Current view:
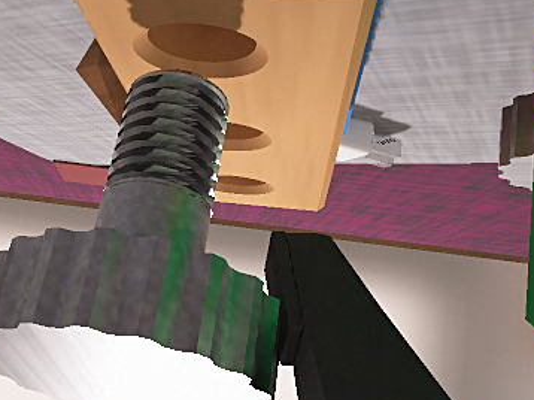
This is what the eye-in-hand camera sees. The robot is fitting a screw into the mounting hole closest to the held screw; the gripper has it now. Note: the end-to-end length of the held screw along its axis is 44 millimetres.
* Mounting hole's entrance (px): (199,53)
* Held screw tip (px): (178,100)
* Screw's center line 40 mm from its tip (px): (126,350)
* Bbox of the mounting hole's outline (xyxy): [145, 29, 254, 73]
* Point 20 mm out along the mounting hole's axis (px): (183,179)
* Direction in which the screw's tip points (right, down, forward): [0.20, -0.87, 0.45]
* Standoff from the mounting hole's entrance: 8.0 mm
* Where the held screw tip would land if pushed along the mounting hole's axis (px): (185,50)
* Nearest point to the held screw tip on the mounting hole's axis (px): (193,102)
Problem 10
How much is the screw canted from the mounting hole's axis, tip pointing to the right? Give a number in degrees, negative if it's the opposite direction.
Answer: 3
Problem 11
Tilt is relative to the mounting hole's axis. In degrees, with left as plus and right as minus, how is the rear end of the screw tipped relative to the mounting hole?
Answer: +3°
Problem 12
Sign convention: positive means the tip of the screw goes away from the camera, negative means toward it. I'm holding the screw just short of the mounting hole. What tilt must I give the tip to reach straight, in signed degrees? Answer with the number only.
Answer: -18
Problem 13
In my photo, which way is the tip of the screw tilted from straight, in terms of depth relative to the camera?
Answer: Away from the camera
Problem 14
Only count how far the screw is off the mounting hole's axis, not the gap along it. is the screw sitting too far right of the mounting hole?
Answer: no
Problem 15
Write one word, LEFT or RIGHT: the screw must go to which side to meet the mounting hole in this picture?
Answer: RIGHT
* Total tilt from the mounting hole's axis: 18 degrees
